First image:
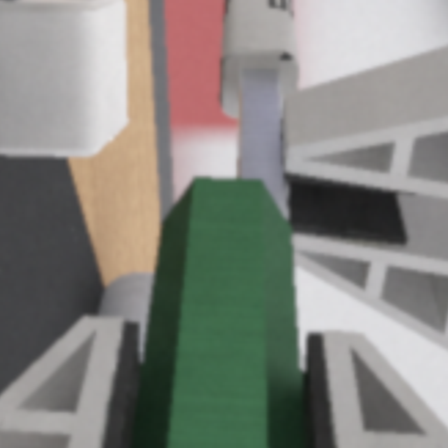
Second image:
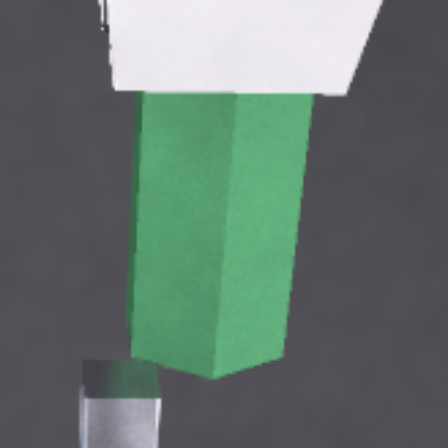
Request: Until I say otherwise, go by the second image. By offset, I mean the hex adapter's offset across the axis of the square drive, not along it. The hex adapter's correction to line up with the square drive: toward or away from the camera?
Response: Toward
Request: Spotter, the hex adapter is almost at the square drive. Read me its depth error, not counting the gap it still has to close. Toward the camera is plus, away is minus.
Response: -5.2 mm
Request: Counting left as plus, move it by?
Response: 6.7 mm
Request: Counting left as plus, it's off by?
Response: -6.7 mm
